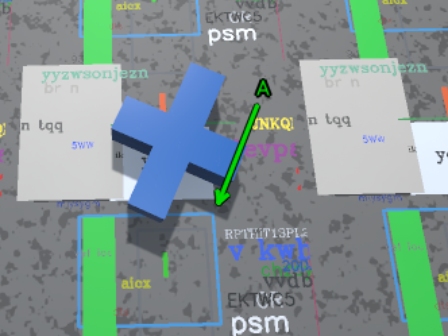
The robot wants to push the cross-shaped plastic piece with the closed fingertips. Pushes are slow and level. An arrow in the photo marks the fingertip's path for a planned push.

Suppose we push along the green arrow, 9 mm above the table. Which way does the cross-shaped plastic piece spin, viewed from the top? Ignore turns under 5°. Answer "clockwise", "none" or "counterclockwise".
clockwise
